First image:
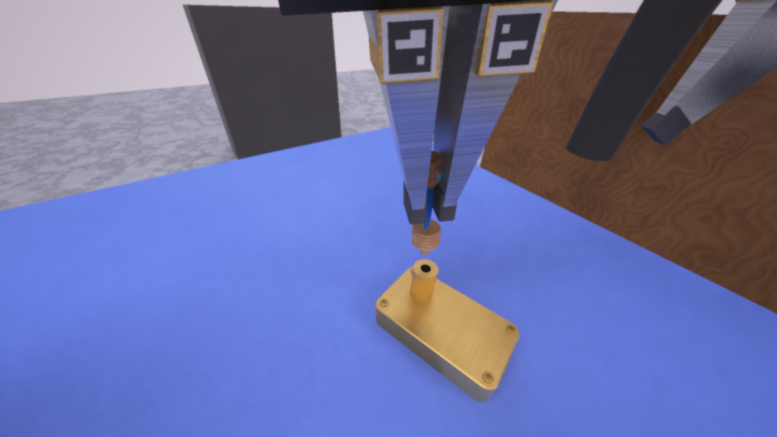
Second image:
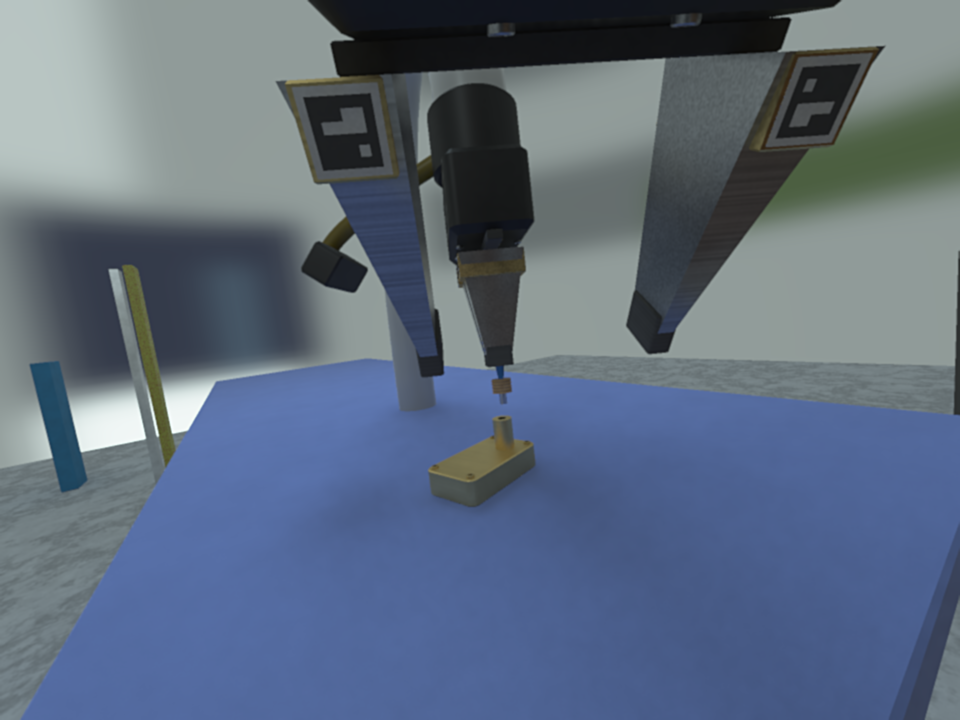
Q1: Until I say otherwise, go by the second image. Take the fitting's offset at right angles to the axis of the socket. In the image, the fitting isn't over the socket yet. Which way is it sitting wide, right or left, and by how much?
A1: Right, 2.6 mm

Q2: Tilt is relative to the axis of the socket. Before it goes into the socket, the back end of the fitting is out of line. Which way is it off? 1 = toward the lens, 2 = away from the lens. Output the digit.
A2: 2

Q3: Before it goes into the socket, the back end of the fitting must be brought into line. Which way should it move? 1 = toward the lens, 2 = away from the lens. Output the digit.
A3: 1

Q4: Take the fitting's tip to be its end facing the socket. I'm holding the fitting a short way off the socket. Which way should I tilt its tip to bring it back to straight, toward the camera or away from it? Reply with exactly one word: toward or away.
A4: away

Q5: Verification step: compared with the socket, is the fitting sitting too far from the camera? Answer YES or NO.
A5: YES
